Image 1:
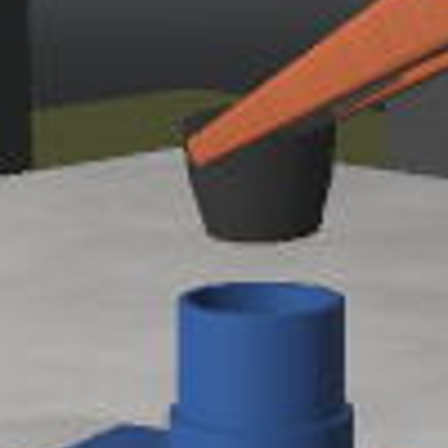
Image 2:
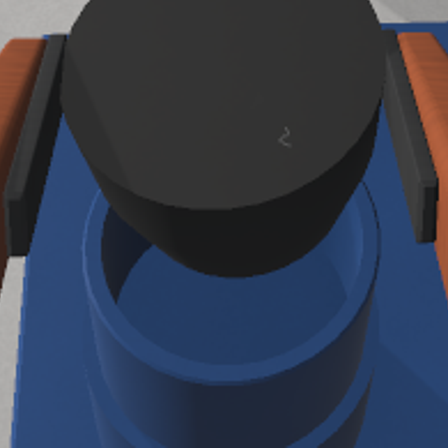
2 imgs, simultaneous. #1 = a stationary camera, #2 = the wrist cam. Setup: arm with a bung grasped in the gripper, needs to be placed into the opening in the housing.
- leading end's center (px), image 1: (263, 228)
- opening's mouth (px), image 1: (260, 297)
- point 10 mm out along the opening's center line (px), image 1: (260, 252)
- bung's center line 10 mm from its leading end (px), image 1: (261, 184)
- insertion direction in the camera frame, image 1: [0.00, 0.97, 0.24]
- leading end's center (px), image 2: (242, 176)
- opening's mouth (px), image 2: (233, 237)
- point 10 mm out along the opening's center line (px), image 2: (233, 197)
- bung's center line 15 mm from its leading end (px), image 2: (231, 107)
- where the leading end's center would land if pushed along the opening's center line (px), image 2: (241, 238)
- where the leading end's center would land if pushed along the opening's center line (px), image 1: (263, 297)
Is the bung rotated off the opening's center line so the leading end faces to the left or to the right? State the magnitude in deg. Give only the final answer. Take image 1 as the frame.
2° right
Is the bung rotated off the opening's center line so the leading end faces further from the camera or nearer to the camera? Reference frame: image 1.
further
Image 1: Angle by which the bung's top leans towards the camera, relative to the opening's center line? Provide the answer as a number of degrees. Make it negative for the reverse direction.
5
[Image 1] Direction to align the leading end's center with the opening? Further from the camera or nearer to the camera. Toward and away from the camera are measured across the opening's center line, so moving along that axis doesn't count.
nearer
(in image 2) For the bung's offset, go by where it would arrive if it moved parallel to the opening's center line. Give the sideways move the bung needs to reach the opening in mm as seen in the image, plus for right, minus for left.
-1 mm
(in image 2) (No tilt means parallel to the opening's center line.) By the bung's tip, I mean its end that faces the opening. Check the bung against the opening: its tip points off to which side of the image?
Right
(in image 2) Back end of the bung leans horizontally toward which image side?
Left
